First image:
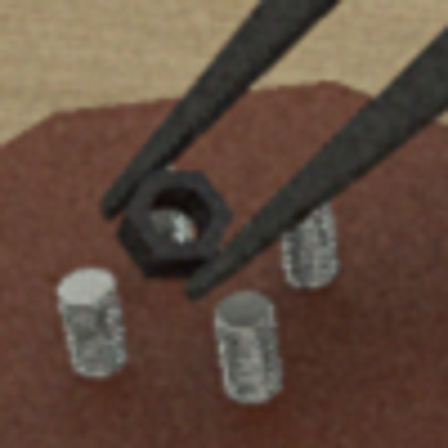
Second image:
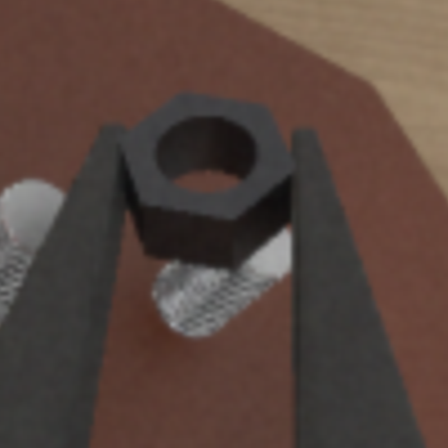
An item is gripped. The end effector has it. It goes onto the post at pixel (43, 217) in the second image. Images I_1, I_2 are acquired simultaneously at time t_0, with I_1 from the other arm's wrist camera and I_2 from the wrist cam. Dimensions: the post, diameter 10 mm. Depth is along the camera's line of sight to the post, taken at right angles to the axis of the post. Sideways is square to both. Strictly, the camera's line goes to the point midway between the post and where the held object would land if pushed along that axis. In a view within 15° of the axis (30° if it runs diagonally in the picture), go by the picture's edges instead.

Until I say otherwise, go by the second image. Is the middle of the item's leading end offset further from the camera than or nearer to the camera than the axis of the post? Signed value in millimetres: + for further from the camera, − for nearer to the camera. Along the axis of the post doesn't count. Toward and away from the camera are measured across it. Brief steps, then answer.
The second image: leading end at [207, 208], post at [43, 217]
The first image: leading end at [167, 237], post at [243, 309]
Let g be the gap along the axis, d the offset away from the second image's camera, and s the offset downward in the second image
s ≈ 11.4 mm
In the second image it looks 12.5 mm out along the axis: 0.67 g + 0.74 d - 0.04 s = 12.5
In the first image it looks 13.6 mm out along the axis: 0.78 g - 0.16 d + 0.61 s = 13.6
Solving: g = 10.2 mm, d = 8.3 mm
=> 8.3
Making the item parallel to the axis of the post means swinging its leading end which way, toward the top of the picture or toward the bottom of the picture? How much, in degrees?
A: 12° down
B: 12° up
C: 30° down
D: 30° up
D
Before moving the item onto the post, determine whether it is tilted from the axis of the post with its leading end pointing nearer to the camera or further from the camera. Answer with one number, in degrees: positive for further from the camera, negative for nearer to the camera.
15
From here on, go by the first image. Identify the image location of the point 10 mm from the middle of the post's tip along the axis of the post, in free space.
[236, 261]
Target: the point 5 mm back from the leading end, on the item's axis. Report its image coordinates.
[175, 223]
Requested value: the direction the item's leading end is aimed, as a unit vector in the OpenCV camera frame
[-0.32, 0.51, 0.80]
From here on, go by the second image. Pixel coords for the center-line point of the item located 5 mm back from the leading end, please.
[206, 176]
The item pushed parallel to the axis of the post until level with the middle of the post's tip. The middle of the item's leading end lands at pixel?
[156, 255]
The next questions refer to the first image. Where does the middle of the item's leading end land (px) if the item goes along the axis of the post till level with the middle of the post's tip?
[175, 285]
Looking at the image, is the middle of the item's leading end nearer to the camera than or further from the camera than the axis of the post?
Further
